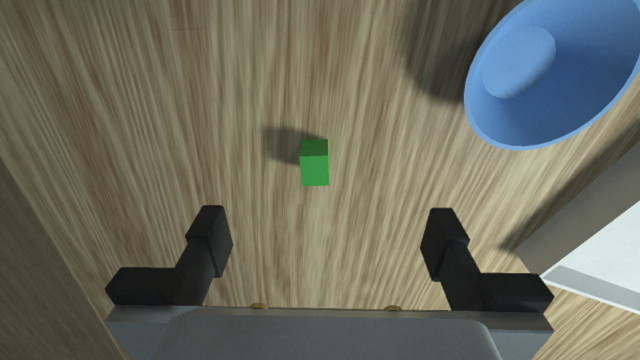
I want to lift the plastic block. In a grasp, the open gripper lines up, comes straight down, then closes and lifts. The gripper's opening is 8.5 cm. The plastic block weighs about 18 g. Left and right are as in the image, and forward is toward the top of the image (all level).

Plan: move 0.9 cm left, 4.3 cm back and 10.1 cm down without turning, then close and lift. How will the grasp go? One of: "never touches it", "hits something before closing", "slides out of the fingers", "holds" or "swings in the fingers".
never touches it

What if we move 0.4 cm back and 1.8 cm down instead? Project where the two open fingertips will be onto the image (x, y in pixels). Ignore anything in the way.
[241, 207] and [412, 208]

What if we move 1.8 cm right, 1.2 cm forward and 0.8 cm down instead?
[269, 195] and [465, 197]

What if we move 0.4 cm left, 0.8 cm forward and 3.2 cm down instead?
[236, 171] and [401, 172]

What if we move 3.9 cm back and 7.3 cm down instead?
[267, 197] and [384, 198]
